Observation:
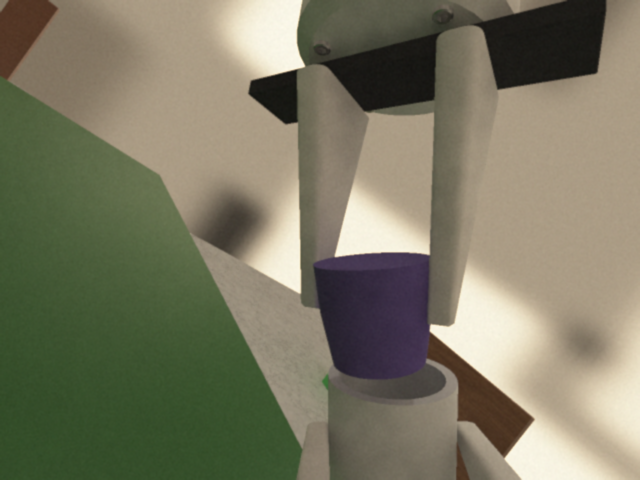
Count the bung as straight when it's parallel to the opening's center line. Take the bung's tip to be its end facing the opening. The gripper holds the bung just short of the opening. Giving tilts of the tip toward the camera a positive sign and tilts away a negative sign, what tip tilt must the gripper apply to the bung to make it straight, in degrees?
+2°
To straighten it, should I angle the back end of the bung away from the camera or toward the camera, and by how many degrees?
Away from the camera, 2 degrees
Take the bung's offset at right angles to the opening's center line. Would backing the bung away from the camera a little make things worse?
No
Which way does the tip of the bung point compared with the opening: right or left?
Right
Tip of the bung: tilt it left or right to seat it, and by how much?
Left by 4°
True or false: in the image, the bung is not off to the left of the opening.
False
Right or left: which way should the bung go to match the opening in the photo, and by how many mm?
Right, 3 mm
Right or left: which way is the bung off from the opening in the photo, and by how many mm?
Left, 3 mm
